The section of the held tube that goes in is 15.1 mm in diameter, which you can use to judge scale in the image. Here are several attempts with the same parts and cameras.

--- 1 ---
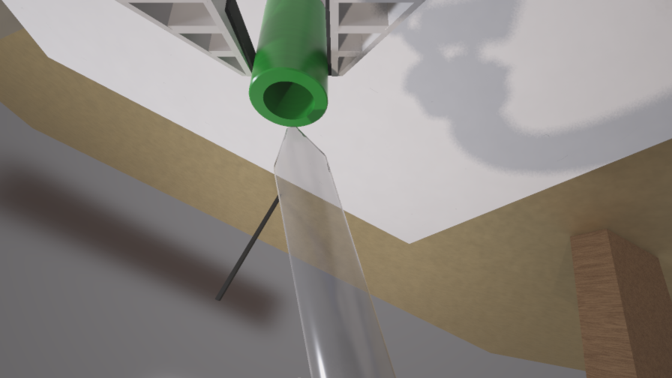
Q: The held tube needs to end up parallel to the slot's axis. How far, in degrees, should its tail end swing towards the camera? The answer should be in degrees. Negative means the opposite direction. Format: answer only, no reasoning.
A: -6
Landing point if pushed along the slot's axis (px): [294, 102]

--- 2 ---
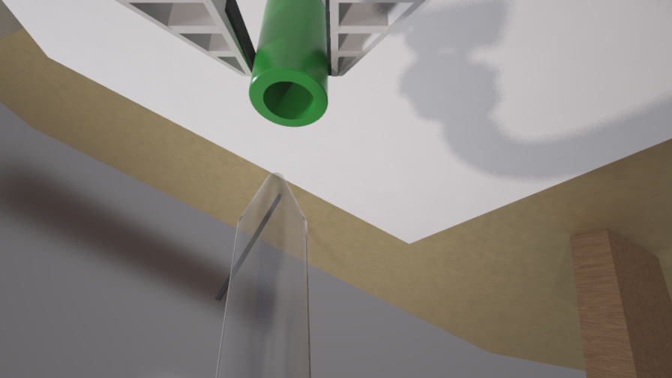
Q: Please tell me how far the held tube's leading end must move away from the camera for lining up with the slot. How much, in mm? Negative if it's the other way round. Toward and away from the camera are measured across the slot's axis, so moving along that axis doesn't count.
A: 4
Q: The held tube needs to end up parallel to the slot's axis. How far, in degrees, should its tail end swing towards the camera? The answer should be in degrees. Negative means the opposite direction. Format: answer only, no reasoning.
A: -9
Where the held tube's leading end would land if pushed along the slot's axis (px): [285, 91]

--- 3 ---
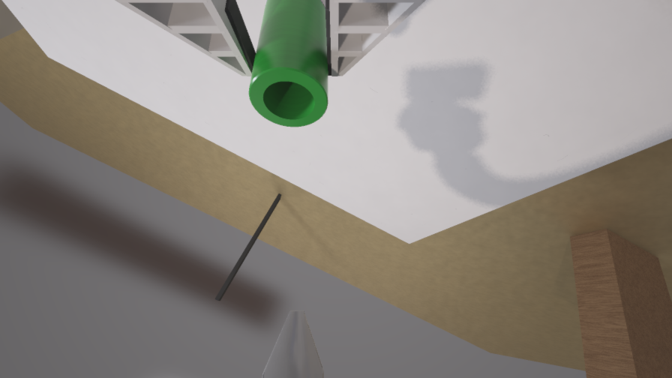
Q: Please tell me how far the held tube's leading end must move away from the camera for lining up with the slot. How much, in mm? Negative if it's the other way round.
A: -14
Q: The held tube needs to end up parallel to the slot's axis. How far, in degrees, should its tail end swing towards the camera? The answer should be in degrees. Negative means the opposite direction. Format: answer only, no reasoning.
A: 2
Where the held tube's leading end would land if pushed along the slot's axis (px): [305, 132]

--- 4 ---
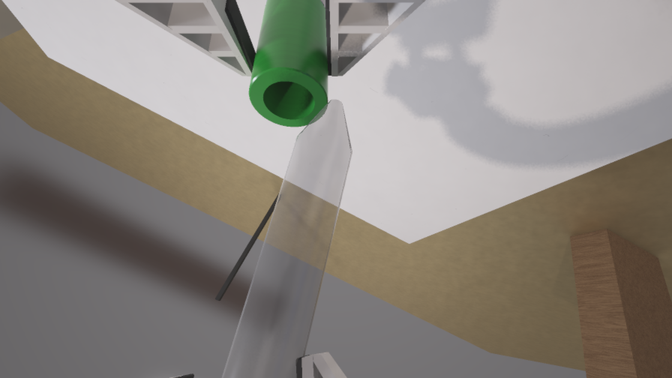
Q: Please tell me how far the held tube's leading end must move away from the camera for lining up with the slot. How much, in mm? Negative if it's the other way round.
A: 10
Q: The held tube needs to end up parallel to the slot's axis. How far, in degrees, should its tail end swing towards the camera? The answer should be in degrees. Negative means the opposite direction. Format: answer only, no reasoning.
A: 11
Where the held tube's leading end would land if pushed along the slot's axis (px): [335, 79]

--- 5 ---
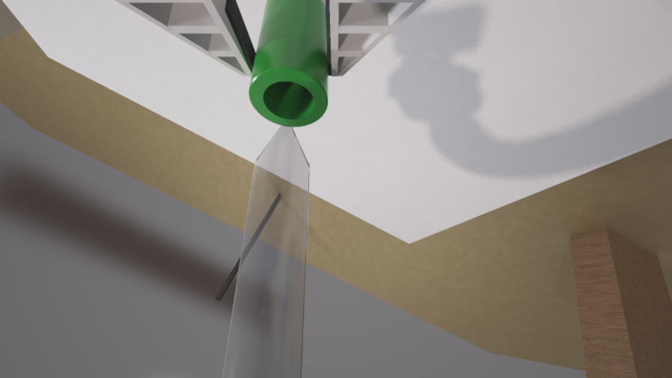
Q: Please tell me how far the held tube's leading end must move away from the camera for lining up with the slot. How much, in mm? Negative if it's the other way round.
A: 0
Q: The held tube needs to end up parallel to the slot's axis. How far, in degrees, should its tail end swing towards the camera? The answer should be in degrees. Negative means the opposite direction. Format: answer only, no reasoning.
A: 0
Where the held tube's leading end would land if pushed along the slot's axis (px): [289, 101]
